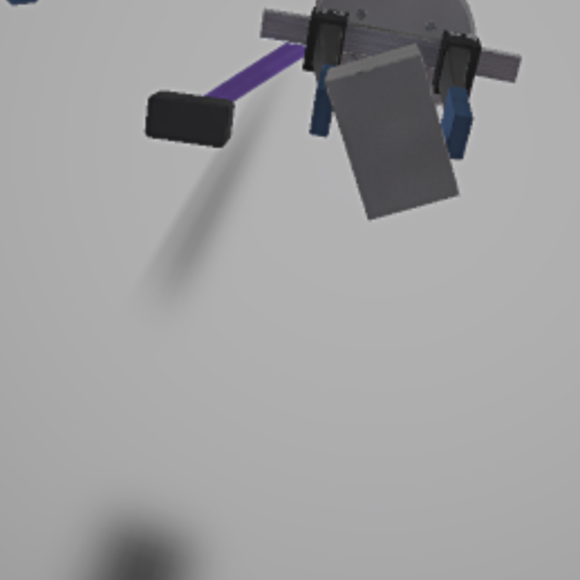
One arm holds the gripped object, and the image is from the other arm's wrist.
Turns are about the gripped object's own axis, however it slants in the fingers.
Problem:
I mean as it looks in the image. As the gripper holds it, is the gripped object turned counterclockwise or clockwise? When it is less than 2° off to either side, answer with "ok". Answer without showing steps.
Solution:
counterclockwise

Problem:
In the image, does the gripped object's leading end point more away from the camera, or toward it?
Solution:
toward

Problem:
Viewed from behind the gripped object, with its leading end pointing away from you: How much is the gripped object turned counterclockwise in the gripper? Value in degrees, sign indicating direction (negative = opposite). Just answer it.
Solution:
-27
